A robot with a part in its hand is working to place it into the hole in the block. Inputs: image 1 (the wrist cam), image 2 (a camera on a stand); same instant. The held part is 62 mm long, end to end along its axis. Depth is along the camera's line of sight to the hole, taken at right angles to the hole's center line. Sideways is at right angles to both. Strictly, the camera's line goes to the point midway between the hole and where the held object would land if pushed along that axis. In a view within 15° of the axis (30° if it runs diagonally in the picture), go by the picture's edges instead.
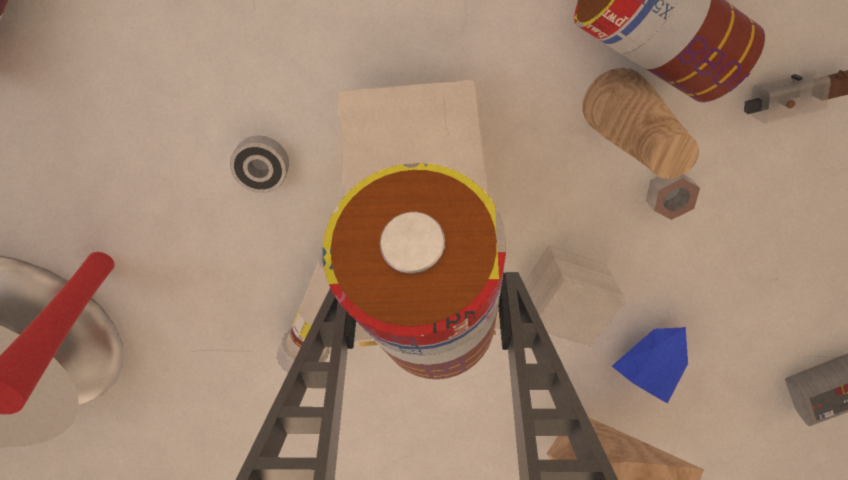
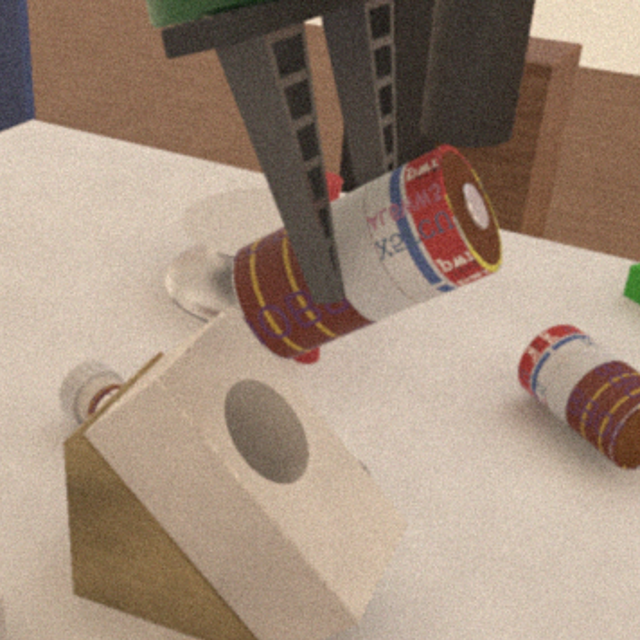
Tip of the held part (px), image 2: (267, 303)
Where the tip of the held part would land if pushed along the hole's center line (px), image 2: (199, 352)
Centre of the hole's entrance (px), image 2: (267, 431)
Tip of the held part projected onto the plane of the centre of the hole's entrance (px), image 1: (435, 323)
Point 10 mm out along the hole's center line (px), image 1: (423, 228)

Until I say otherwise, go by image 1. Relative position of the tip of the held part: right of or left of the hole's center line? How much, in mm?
Right, 3.9 mm

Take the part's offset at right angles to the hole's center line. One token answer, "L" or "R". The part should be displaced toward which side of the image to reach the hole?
L
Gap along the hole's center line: 28.7 mm
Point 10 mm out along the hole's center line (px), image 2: (291, 416)
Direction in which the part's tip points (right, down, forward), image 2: [-0.77, 0.30, 0.56]

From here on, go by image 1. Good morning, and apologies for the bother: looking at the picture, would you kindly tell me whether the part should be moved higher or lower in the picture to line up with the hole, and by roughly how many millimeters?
Higher, by 30.6 mm

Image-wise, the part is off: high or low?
Low
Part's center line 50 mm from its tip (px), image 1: (418, 263)

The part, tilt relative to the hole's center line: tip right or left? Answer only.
Right
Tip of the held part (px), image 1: (436, 319)
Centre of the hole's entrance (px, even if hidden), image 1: (423, 234)
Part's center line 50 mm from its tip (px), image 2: (431, 226)
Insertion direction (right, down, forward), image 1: [0.01, 0.19, 0.98]

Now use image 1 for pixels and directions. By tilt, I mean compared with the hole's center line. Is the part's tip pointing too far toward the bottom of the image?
Yes

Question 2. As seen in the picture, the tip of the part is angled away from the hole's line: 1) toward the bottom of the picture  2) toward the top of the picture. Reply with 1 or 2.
1

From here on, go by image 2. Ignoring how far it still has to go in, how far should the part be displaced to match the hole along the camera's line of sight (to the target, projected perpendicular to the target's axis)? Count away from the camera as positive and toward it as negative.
+6.2 mm
